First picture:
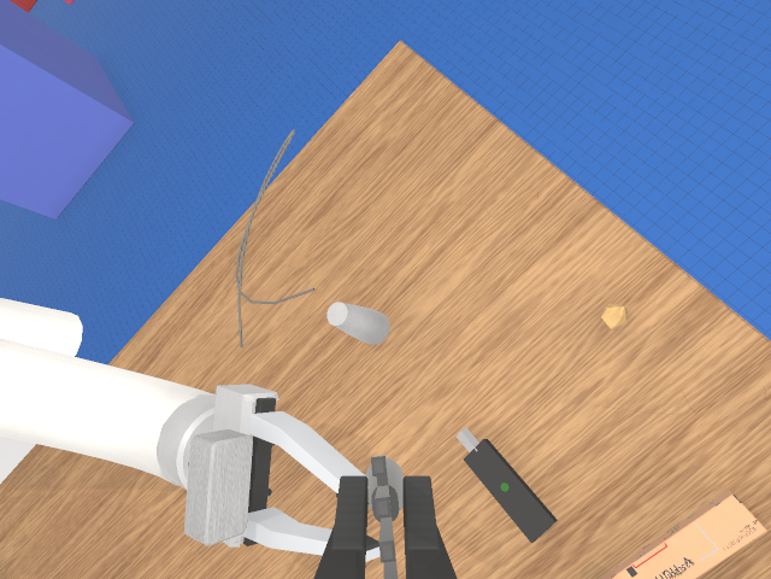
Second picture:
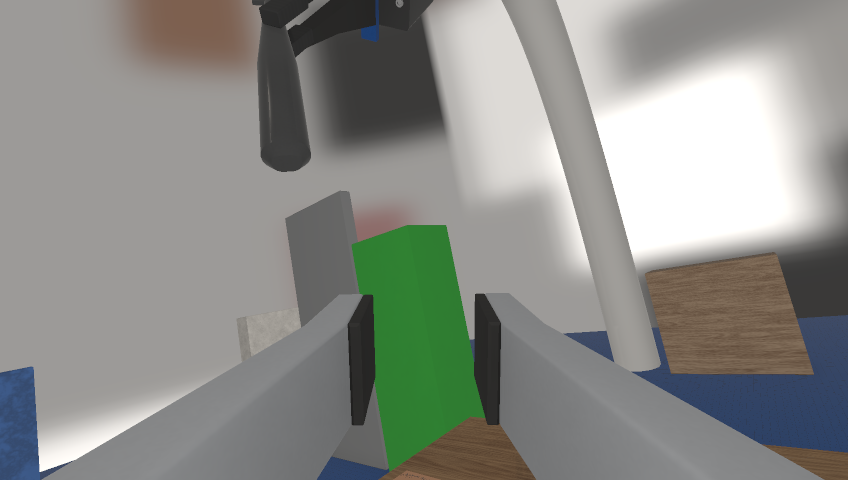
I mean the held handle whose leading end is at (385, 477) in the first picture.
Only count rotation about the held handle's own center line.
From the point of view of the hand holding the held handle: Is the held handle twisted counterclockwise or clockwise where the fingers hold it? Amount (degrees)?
counterclockwise, 6°

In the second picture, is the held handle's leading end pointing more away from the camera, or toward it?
toward

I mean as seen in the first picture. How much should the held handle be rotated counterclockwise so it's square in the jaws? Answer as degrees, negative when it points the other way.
-6

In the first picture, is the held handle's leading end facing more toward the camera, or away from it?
away
